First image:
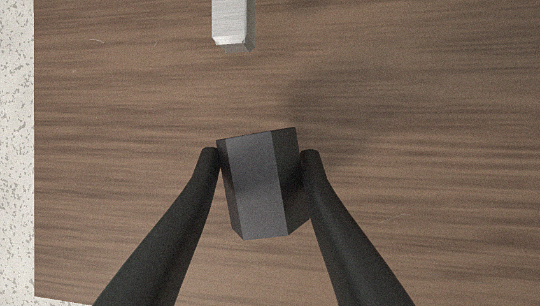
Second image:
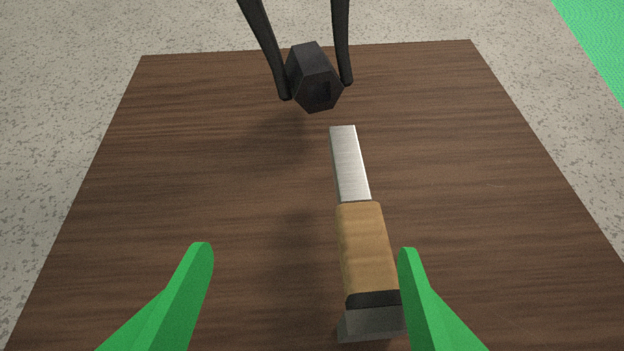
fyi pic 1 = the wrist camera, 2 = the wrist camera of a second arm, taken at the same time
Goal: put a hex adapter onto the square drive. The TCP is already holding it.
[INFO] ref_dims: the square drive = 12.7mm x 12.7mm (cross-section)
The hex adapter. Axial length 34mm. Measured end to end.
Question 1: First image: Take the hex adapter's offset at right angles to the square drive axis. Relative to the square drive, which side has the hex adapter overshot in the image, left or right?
Right

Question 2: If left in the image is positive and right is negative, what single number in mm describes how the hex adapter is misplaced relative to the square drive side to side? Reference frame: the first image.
-7.4 mm

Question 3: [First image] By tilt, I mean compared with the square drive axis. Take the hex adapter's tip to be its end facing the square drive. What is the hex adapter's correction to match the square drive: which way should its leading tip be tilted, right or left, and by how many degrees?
Right, 10 degrees

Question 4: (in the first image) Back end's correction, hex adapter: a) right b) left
b

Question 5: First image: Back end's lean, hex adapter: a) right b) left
a

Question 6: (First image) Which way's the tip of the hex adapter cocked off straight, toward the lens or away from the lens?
Toward

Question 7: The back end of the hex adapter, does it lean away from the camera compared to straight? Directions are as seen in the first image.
Yes
